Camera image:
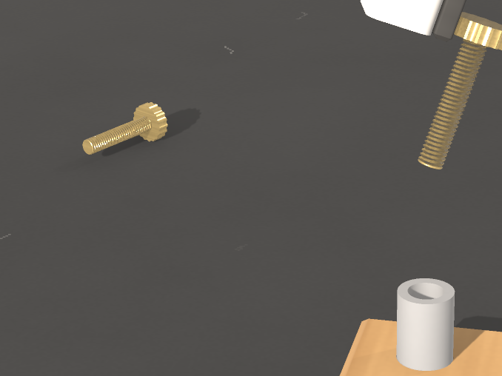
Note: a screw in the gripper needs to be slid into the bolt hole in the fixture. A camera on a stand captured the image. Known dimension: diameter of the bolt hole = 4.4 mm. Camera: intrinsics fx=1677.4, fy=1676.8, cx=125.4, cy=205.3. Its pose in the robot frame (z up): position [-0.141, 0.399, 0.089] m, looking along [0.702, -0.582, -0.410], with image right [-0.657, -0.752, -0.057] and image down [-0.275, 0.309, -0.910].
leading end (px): x=429, y=164
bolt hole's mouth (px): x=425, y=291
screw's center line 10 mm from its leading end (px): x=460, y=82
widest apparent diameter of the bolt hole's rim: 37 px
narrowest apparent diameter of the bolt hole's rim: 17 px
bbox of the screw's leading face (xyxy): [417, 159, 442, 169]
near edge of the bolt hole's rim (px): x=425, y=299
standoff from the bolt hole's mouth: 19.5 mm
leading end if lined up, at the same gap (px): x=428, y=142
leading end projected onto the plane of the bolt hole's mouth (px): x=426, y=316

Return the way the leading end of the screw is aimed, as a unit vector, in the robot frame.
[0.14, 0.35, -0.93]

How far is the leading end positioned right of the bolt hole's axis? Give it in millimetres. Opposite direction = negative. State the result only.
+0.2

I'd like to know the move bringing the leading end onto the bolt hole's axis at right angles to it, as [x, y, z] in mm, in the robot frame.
[4.3, -5.0, 0.0]

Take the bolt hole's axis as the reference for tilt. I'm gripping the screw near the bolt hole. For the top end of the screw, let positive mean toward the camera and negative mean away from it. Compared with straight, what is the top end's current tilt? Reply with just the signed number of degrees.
-11

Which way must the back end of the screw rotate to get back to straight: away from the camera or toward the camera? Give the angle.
Toward the camera, 11°

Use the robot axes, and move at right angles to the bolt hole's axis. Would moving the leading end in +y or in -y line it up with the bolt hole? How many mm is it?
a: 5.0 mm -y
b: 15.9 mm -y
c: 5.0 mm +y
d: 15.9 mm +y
a

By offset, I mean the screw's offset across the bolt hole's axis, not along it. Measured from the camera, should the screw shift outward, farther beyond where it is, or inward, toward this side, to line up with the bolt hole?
Outward

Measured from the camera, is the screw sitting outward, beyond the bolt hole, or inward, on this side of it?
Inward
